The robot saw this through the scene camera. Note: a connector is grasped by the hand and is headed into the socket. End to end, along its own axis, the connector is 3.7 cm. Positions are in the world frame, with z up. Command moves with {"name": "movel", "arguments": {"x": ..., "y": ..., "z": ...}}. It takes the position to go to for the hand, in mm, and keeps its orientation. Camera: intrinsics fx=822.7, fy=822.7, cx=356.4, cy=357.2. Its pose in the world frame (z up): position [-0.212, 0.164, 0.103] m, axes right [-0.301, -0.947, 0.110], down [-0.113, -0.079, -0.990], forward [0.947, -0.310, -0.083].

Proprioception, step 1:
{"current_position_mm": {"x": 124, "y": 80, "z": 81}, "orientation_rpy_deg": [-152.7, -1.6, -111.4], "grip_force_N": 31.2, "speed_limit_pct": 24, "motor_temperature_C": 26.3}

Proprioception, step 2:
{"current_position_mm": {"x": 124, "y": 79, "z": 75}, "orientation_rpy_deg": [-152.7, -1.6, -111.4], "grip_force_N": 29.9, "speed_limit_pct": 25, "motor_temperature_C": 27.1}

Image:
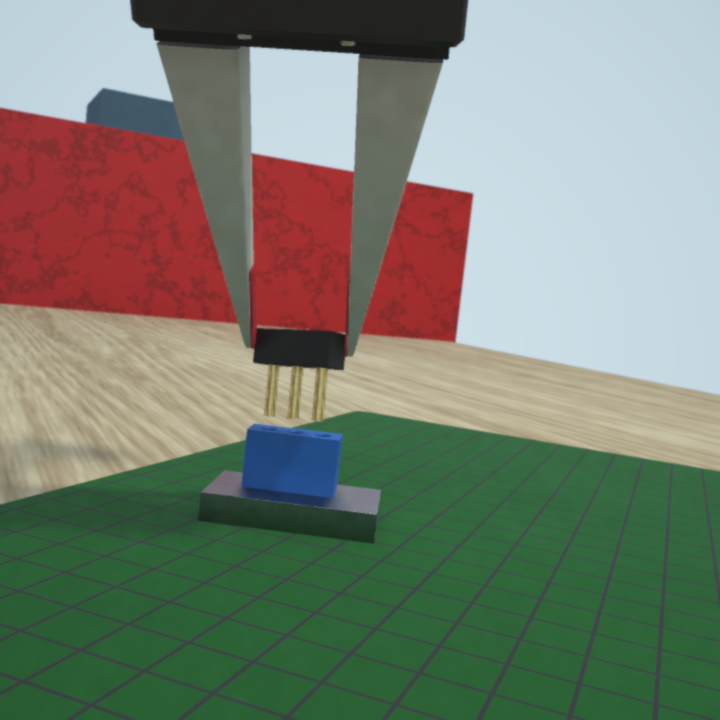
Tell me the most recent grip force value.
29.9 N
